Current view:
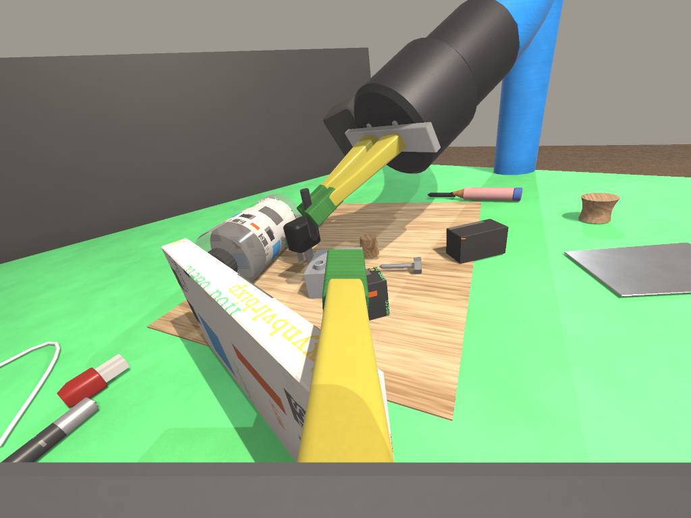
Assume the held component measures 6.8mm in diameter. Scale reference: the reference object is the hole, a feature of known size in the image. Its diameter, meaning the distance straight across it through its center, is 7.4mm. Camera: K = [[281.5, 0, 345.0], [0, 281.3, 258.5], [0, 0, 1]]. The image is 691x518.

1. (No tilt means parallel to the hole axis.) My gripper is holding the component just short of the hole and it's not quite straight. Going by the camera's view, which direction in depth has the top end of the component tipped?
Toward the camera
